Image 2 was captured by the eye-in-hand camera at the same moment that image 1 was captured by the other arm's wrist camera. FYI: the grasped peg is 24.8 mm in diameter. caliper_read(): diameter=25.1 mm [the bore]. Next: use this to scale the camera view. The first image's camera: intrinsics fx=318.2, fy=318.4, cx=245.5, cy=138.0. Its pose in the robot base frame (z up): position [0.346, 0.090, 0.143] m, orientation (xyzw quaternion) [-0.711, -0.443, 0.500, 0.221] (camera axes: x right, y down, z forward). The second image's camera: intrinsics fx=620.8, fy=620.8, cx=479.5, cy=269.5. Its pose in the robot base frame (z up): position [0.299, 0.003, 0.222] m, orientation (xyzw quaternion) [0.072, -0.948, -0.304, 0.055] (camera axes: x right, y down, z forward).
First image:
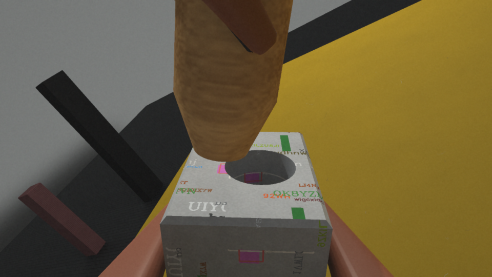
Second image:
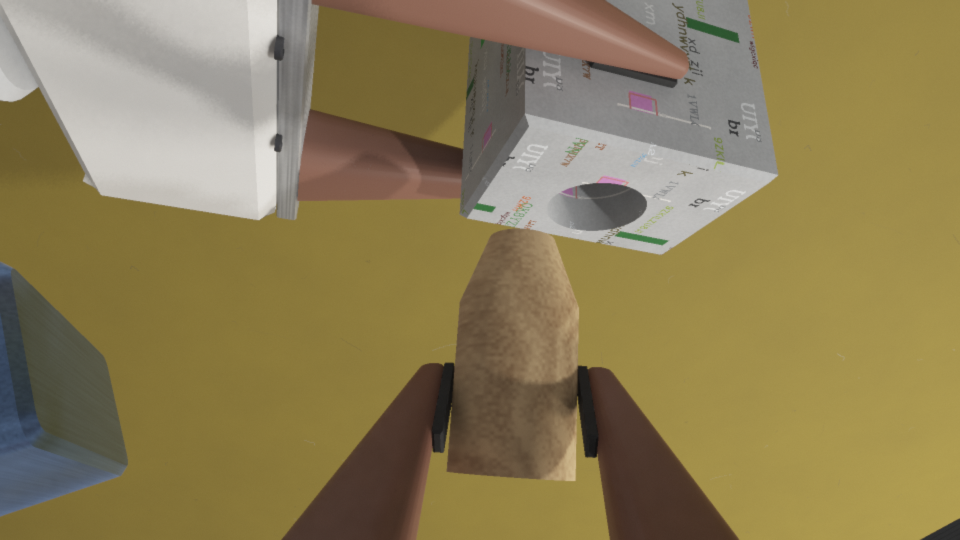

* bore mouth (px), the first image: (260, 165)
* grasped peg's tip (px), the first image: (220, 148)
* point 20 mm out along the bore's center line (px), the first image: (261, 112)
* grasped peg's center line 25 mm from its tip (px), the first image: (229, 50)
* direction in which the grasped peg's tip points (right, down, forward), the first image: [-0.11, 0.91, 0.41]
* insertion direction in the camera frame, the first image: [0.00, 0.91, 0.41]
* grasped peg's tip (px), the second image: (522, 240)
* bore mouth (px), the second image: (596, 208)
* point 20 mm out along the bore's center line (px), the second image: (599, 281)
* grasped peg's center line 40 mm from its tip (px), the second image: (512, 431)
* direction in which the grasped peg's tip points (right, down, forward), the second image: [0.07, -0.95, 0.29]
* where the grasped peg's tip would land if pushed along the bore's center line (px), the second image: (522, 167)
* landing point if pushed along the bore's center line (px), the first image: (222, 206)
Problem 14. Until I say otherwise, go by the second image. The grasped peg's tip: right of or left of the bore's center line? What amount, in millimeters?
left, 17.2 mm
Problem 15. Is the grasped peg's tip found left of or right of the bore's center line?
left
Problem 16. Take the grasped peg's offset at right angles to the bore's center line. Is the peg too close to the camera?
Yes.
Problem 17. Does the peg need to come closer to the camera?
No.
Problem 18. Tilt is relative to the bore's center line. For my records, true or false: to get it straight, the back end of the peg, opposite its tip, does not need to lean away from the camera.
True
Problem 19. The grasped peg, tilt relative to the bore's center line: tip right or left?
right
